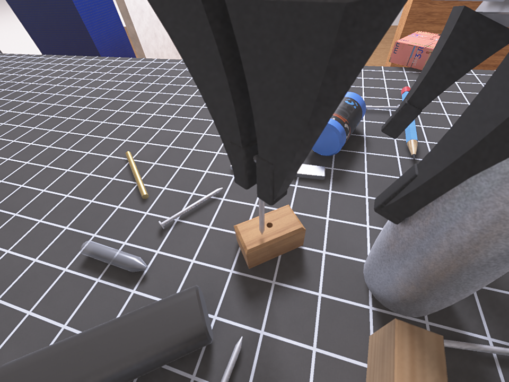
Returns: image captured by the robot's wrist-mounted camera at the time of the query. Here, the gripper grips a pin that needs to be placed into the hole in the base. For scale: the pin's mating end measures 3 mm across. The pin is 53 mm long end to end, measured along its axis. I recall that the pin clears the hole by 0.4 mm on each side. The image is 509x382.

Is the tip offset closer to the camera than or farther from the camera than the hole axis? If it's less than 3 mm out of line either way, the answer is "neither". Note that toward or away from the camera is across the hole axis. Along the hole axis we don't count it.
closer

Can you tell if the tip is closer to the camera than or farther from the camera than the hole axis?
closer

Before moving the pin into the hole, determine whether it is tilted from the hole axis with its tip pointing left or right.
left

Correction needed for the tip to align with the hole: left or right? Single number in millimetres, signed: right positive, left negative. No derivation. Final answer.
4.8

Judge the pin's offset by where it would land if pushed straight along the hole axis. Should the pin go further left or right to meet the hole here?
right

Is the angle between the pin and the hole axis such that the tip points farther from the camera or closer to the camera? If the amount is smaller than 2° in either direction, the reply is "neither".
closer

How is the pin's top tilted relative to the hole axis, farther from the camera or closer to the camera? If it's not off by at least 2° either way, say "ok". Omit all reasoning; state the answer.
farther
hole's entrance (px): (269, 225)
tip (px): (262, 234)
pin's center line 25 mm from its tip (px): (261, 204)
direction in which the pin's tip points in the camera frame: [0.03, 0.74, 0.67]
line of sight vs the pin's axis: 37°
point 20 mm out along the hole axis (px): (268, 204)
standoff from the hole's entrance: 1.3 mm
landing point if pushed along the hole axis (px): (262, 235)
